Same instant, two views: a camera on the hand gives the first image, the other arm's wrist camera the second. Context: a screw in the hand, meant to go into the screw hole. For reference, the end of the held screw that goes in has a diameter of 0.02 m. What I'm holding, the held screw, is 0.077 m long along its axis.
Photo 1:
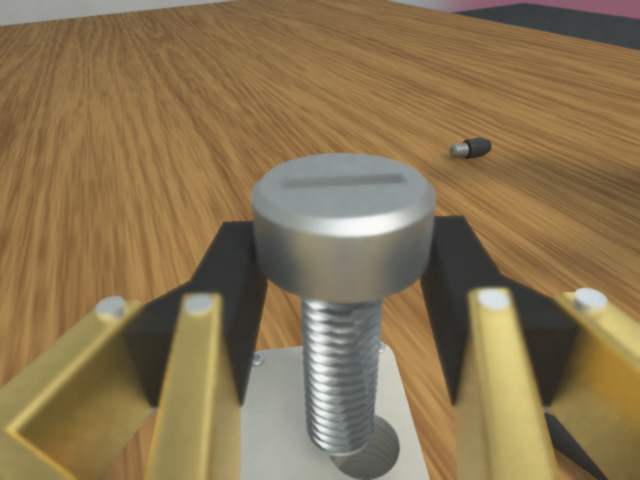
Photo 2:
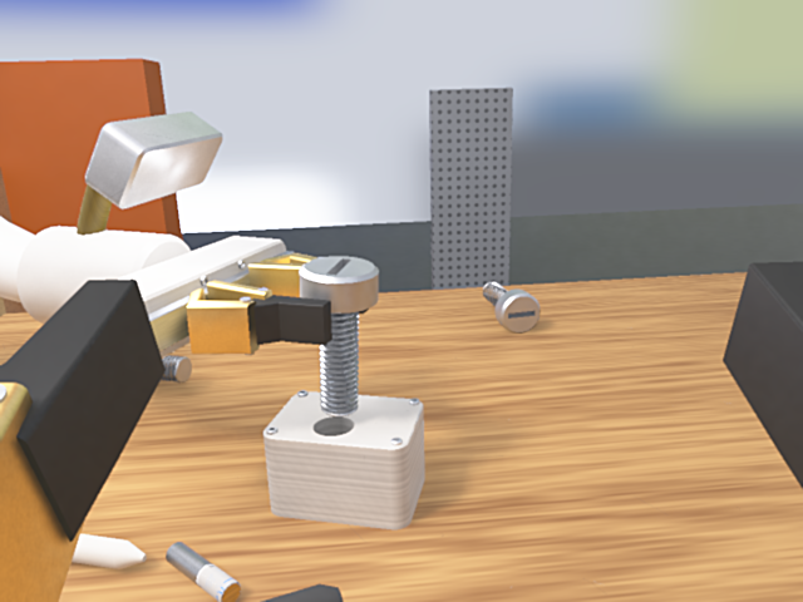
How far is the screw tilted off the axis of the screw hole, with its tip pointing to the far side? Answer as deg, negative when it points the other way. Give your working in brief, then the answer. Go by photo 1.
Tip at [340, 427]
50 mm back along its center line: [341, 289]
If it were straight, that would be at [334, 299]
The difference has a component of 10.8 px to the far side
At about 2.87 px/mm, that's 10.8 / 2.87 = 3.8 mm
Its rear end leans asin(3.8 / 50) = 4° that way, so its tip points to the near side
=> -4
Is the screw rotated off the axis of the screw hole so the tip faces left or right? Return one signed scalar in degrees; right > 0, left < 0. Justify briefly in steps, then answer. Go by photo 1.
Tip at [340, 427]
50 mm back along its center line: [341, 289]
If it were straight, that would be at [334, 299]
The difference has a component of 6.4 px right
At about 4.31 px/mm, that's 6.4 / 4.31 = 1.5 mm
Its rear end leans asin(1.5 / 50) = 2° that way, so its tip points left
=> -2
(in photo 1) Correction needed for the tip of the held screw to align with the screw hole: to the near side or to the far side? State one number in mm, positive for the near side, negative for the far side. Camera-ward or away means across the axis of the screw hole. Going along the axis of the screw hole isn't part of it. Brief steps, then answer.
Photo 1: tip at [340, 427], screw hole at [363, 443]
Photo 2: tip at [339, 408], screw hole at [333, 426]
Let g be the gap along the axis, d the offset away from photo 1's camera, and s the offset to the right in photo 1
s ≈ -6.8 mm
In photo 1 it looks 3.9 mm out along the axis: 0.52 g + 0.85 d + 0.04 s = 3.9
In photo 2 it looks 9.1 mm out along the axis: 0.88 g - 0.22 d - 0.42 s = 9.1
Solving: g = 7.2 mm, d = 0.5 mm
=> 0.5
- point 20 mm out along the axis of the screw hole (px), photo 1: [363, 402]
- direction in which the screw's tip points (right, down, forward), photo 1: [0.02, 0.86, 0.50]
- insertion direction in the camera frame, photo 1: [0.05, 0.82, 0.57]
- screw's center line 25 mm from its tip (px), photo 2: [339, 364]
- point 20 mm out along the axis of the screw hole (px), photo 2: [331, 390]
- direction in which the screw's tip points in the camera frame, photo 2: [-0.03, 0.94, 0.35]
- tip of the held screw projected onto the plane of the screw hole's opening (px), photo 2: [340, 420]
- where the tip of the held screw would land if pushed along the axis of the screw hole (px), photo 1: [340, 442]
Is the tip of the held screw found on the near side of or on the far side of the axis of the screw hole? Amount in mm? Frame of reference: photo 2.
5.8 mm to the far side
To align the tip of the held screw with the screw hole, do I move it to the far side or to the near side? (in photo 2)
near side
